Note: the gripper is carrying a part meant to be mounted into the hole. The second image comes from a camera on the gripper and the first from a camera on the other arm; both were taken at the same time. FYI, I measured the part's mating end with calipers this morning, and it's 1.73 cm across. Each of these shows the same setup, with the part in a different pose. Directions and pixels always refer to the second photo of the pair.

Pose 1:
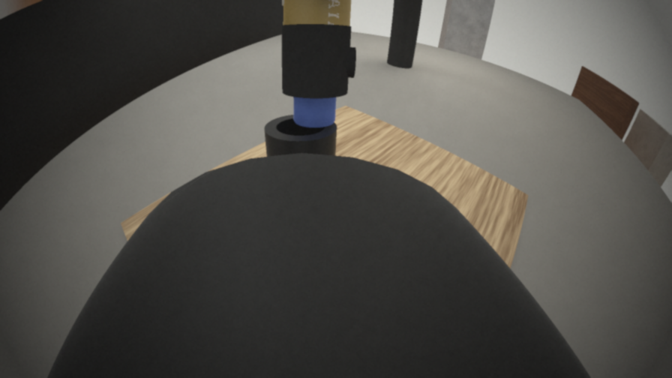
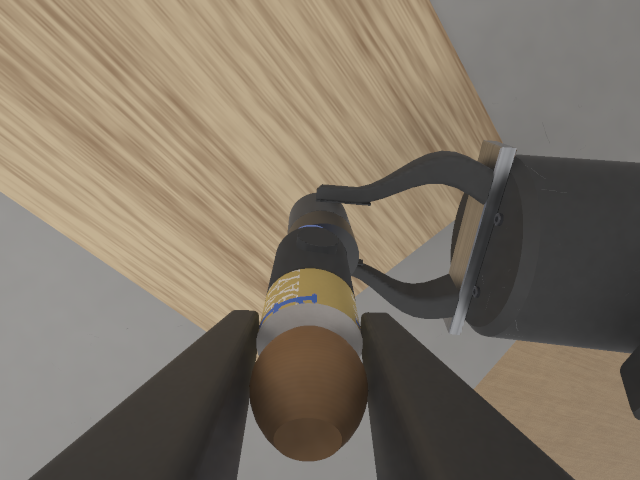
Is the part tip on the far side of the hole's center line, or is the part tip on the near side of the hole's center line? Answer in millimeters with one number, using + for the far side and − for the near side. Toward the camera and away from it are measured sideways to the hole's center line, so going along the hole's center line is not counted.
-6.3
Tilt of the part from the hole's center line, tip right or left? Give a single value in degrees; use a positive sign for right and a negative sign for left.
1.8
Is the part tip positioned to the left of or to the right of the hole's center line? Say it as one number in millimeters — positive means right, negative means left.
-3.8
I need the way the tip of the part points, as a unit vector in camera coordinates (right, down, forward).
[0.00, -0.43, 0.90]

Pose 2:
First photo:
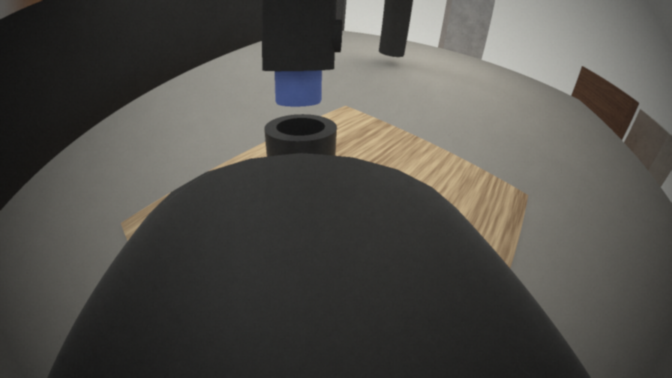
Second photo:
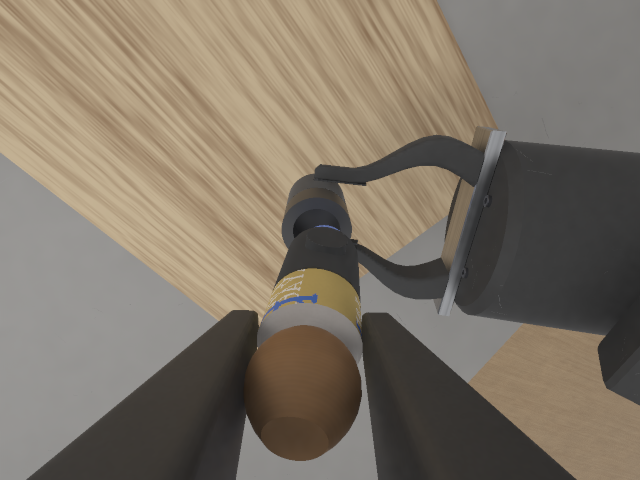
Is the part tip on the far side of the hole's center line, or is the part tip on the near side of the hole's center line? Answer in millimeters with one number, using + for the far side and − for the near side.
1.1
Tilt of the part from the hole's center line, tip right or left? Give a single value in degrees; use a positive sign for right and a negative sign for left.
5.6
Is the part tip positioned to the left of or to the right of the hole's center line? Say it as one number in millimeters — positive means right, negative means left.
3.0
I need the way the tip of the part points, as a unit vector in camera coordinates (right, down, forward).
[0.10, -0.43, 0.90]
